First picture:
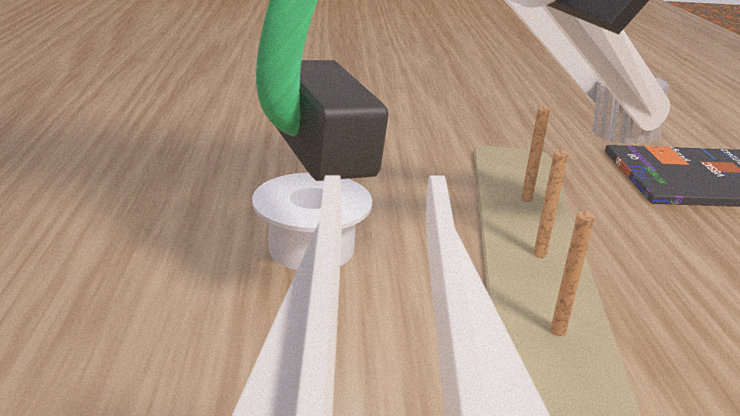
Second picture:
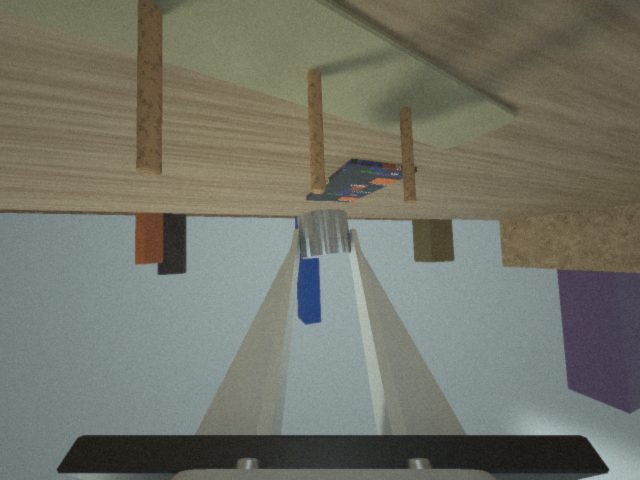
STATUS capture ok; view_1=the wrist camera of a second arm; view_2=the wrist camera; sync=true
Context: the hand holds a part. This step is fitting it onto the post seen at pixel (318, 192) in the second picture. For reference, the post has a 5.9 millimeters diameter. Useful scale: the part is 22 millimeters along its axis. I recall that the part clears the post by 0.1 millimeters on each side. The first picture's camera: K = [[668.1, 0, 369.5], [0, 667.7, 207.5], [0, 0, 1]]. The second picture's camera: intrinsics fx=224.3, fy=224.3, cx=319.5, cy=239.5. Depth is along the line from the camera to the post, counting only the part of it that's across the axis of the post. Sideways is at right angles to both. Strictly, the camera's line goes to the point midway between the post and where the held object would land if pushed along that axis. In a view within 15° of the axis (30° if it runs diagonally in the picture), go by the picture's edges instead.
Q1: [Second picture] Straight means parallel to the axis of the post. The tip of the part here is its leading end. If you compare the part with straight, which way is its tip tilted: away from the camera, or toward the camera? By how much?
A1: Away from the camera, 4 degrees
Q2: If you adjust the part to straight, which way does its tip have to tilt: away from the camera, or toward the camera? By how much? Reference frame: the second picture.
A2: Toward the camera, 4 degrees
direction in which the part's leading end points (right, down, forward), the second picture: [-0.11, -0.99, 0.13]
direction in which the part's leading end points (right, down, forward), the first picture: [0.04, 0.90, 0.44]
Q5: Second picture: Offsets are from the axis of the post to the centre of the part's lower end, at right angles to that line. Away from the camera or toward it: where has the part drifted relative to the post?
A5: Away from it
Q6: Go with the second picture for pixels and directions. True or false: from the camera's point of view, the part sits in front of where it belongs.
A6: False
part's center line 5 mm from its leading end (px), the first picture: (627, 122)
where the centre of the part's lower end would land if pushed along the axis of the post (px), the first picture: (623, 141)
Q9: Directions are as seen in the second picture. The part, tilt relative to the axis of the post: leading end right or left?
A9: left
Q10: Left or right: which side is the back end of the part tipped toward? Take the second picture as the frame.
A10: Right
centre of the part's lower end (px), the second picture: (321, 215)
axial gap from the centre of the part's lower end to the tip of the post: 4.0 mm
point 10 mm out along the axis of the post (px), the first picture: (566, 129)
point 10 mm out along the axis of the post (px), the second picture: (319, 216)
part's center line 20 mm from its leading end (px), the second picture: (325, 251)
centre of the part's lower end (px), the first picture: (626, 133)
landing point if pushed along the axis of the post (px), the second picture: (321, 208)
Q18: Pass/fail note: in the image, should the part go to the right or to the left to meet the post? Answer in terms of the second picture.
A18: To the left
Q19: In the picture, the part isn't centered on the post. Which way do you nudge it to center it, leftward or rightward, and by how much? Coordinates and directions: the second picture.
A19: Leftward, 1.3 mm
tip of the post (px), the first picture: (561, 151)
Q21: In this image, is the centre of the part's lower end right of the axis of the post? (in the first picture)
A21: yes
